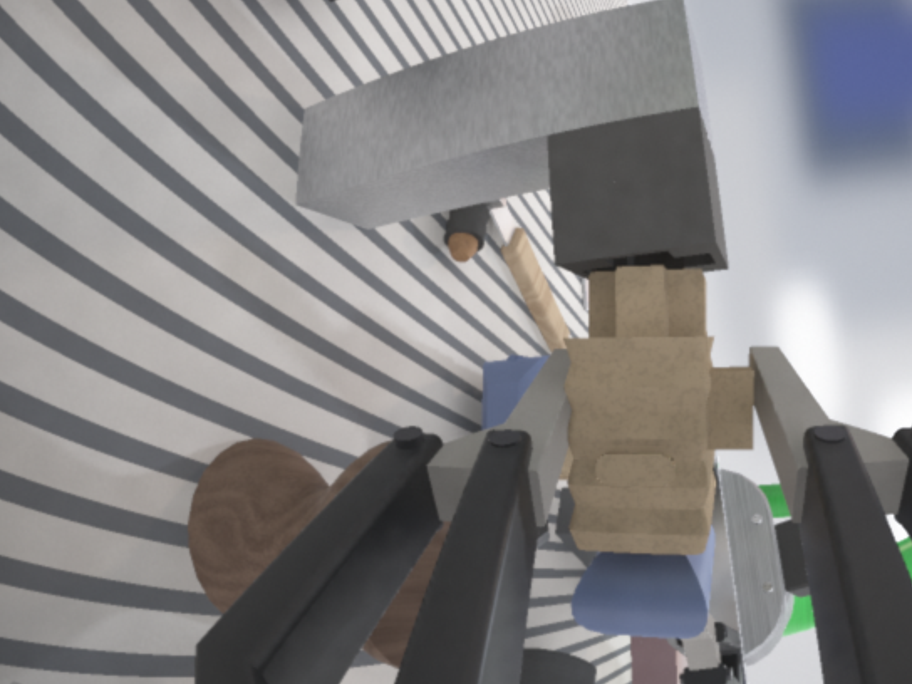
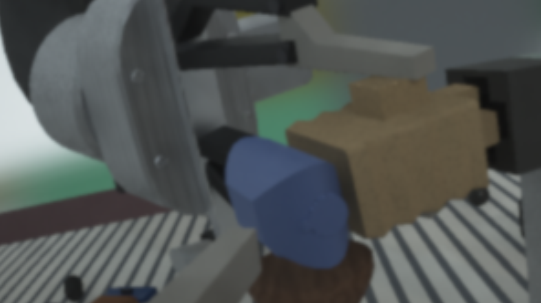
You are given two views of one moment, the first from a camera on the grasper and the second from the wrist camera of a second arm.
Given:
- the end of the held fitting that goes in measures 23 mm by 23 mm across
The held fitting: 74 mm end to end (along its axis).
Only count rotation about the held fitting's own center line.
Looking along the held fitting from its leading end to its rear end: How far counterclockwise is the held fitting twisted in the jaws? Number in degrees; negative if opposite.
-6.5
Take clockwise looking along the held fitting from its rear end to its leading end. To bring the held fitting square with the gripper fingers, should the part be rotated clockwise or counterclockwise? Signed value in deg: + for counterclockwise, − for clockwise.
-6.5
